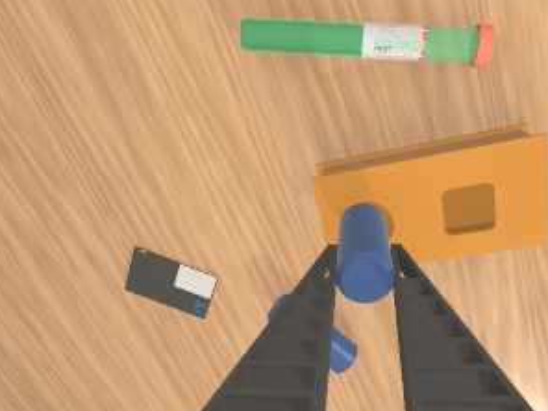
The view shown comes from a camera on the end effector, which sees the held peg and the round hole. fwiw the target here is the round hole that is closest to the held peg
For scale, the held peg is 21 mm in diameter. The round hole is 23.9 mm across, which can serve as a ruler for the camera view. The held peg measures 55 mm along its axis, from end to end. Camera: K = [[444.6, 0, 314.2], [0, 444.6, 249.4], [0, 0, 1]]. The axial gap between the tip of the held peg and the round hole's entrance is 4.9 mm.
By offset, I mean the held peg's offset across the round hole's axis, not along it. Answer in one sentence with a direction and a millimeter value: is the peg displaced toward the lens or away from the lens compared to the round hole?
It is displaced 4 mm toward the lens.

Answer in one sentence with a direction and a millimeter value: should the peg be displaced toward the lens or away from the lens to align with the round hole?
It should be displaced 4 mm away from the lens.

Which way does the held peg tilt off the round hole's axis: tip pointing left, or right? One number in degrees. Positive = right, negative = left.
0

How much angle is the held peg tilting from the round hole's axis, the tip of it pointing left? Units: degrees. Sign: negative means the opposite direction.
0

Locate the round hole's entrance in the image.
(367, 227)

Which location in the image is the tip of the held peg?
(362, 223)

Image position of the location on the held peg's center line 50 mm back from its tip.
(364, 274)

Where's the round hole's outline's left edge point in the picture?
(342, 228)

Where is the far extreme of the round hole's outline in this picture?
(368, 249)

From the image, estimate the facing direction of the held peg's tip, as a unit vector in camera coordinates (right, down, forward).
[0.08, -0.42, 0.90]

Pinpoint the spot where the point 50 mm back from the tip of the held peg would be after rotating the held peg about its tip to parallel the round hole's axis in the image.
(363, 274)

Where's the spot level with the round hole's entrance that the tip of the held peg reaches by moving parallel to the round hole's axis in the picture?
(361, 219)
